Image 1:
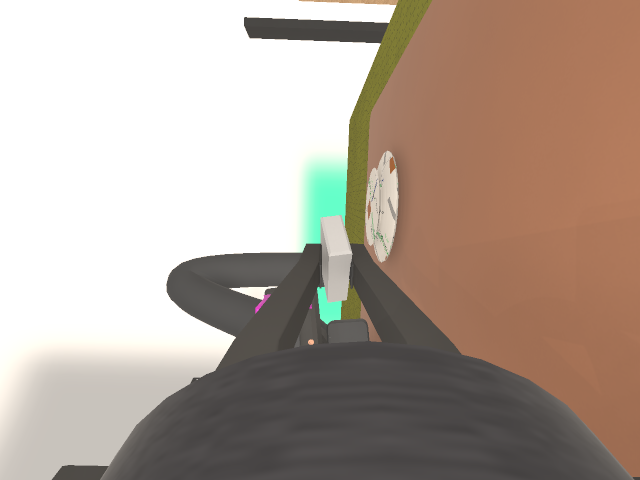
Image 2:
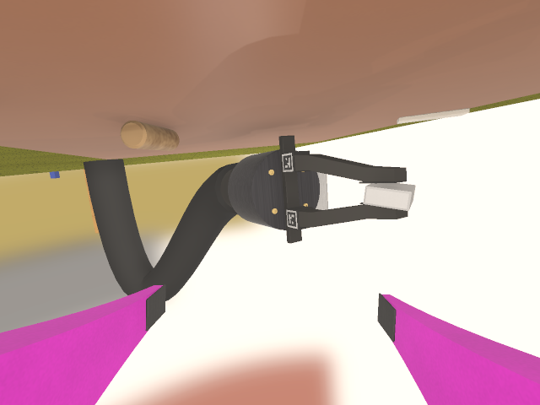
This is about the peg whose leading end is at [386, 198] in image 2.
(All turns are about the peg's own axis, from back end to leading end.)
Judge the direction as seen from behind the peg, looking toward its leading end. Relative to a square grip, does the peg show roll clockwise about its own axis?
no

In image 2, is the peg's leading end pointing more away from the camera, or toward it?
toward

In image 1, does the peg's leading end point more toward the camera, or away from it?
away

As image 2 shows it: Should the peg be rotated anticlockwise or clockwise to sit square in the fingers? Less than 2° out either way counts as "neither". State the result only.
anticlockwise

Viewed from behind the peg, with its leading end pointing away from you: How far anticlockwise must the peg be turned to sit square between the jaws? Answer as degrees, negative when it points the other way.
-10
